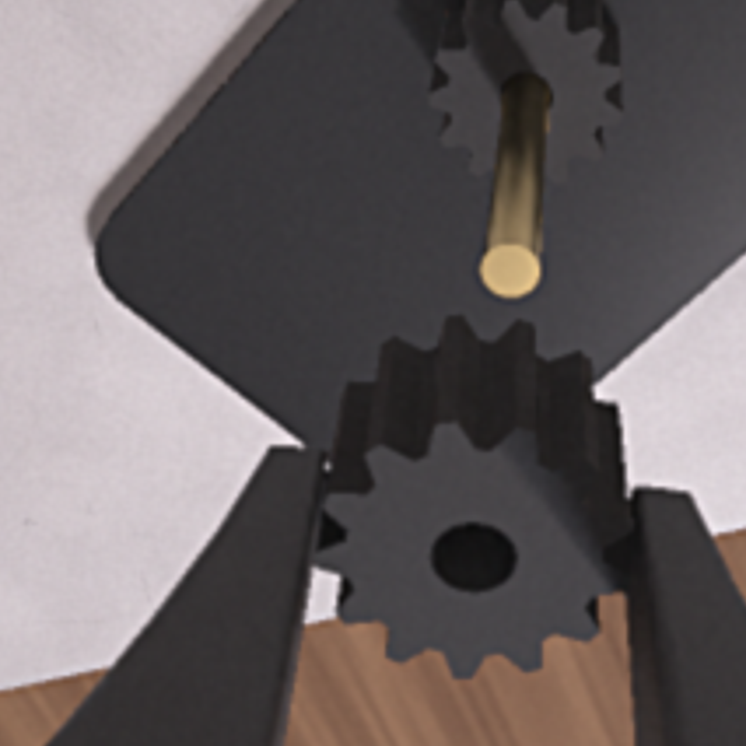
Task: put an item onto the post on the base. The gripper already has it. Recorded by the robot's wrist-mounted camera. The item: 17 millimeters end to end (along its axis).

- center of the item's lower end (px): (478, 441)
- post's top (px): (510, 270)
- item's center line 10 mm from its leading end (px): (475, 508)
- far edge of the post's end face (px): (507, 296)
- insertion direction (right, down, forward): [0.06, -0.55, 0.83]
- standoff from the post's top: 33 mm
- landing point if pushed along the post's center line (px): (496, 275)
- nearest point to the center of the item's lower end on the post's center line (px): (495, 436)
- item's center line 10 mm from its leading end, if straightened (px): (471, 506)
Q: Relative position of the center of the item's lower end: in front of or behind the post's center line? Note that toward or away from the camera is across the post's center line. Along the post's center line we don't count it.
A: behind
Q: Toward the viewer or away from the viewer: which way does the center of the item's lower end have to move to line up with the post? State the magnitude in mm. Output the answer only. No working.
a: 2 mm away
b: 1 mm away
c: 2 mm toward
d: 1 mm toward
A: d
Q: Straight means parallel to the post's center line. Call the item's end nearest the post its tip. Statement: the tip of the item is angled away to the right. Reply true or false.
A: false
